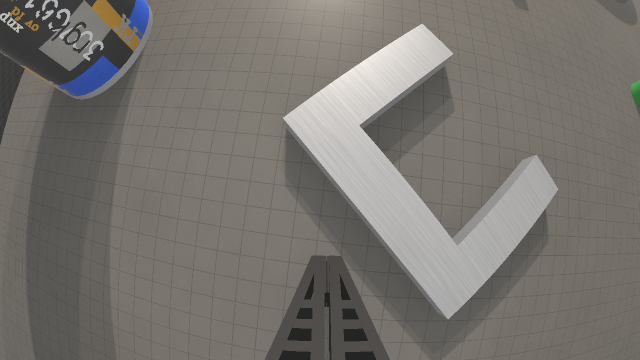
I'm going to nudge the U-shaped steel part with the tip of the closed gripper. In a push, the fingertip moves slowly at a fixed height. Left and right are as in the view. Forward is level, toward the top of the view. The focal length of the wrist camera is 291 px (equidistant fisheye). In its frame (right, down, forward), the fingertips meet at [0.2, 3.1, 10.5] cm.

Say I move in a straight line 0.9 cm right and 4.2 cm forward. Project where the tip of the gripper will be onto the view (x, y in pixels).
[348, 153]

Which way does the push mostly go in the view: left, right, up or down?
up

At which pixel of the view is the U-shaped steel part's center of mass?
[425, 170]

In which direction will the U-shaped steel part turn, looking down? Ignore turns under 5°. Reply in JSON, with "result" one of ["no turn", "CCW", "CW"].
{"result": "CW"}
